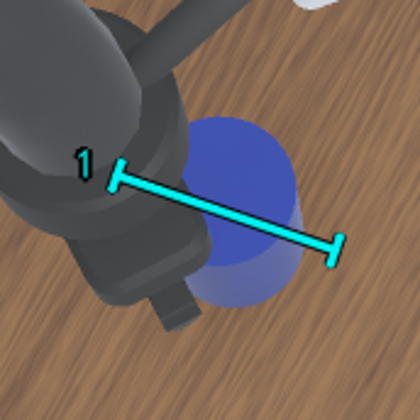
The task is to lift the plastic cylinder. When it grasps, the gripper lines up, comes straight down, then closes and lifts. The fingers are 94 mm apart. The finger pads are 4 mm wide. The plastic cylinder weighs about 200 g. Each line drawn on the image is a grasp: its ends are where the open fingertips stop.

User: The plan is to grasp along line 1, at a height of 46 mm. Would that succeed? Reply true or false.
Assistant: true
